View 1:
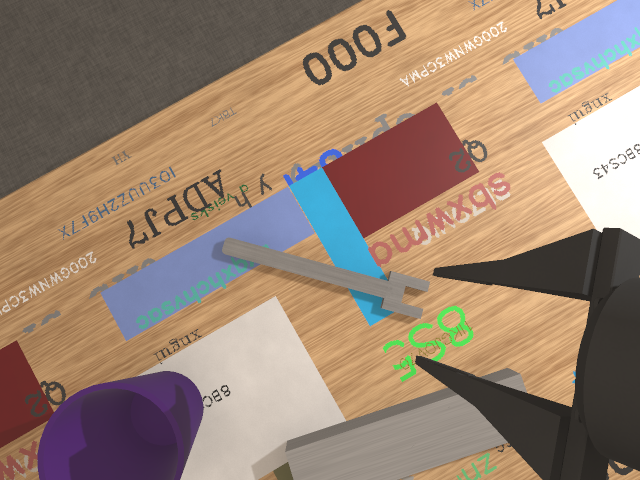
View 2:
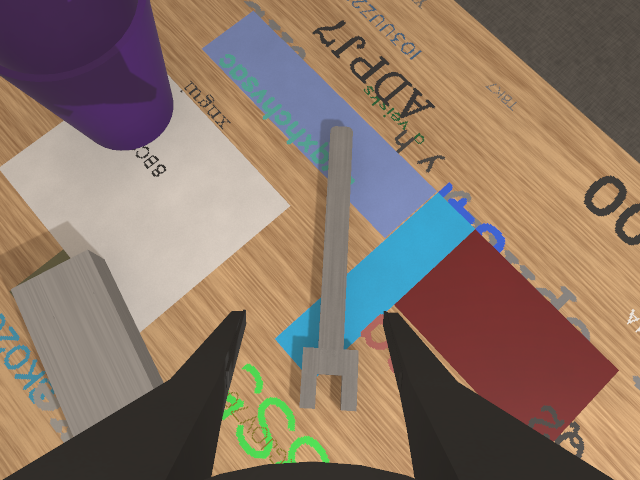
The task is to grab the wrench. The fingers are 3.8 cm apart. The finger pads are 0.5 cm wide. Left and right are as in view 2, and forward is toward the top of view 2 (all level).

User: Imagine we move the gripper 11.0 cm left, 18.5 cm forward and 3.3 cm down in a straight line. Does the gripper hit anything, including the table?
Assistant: No.
